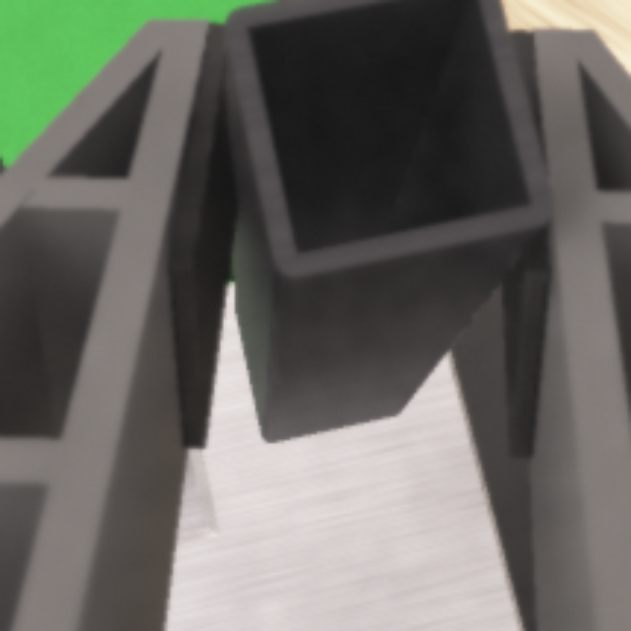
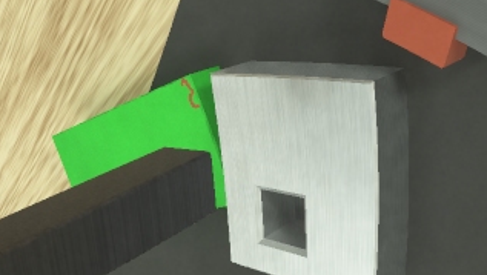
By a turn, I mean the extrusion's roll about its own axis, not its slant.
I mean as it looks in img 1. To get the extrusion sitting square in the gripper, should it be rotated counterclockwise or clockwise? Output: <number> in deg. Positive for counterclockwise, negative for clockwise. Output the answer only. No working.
-14.4
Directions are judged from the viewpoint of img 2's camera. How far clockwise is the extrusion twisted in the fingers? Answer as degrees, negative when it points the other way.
-14.4
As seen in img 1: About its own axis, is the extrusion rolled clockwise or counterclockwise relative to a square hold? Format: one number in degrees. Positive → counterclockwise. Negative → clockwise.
14.4
